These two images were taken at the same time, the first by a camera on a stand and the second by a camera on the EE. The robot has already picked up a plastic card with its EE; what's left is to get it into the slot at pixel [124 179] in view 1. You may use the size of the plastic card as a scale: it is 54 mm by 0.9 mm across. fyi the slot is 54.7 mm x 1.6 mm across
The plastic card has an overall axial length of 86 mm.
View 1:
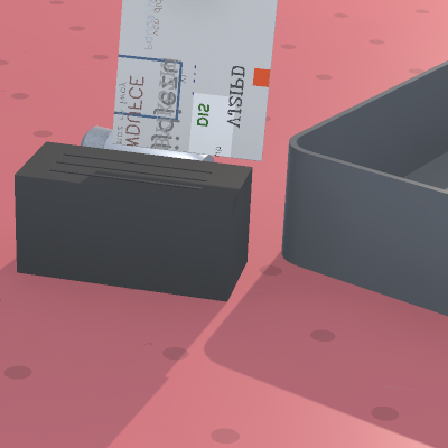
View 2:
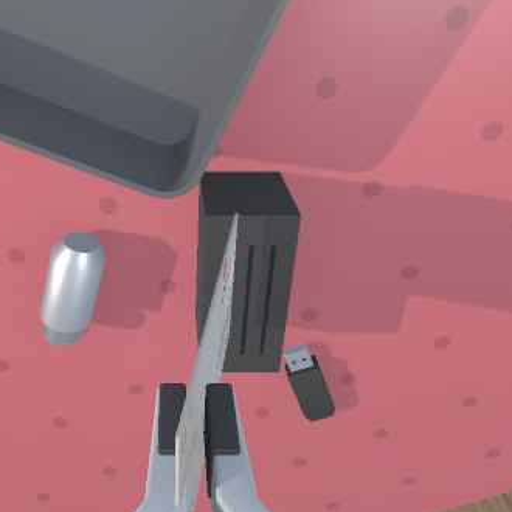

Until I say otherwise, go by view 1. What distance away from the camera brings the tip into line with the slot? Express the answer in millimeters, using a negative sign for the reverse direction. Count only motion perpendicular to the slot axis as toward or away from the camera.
-10.5
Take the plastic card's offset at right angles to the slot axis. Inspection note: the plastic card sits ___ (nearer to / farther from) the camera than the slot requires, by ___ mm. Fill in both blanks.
Farther from, 10.5 mm
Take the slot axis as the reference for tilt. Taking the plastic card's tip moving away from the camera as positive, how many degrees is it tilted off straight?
-14°
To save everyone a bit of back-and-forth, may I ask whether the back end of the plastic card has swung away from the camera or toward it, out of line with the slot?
Away
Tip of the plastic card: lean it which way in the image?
Right
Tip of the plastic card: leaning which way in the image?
Left
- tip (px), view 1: [186, 152]
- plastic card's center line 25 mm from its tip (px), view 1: [192, 80]
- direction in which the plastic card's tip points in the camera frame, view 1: [-0.09, 0.97, 0.23]
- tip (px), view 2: [232, 277]
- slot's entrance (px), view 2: [267, 304]
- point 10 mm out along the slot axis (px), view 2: [271, 322]
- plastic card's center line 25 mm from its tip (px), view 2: [221, 324]
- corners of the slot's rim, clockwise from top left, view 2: [271, 247], [275, 247], [263, 354], [259, 354]
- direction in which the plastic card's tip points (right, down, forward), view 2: [0.25, -0.43, 0.87]
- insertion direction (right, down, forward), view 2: [0.00, -0.44, 0.90]
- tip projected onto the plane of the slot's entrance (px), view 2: [230, 266]
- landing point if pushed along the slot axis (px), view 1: [185, 169]
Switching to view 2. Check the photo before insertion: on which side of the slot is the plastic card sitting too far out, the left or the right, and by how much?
The left, 10.4 mm
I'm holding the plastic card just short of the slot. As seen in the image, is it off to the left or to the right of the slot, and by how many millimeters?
To the left, 10.4 mm
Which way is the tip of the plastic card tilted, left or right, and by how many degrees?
Right, 14 degrees
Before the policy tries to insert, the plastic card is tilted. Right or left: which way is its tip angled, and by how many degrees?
Right, 14 degrees
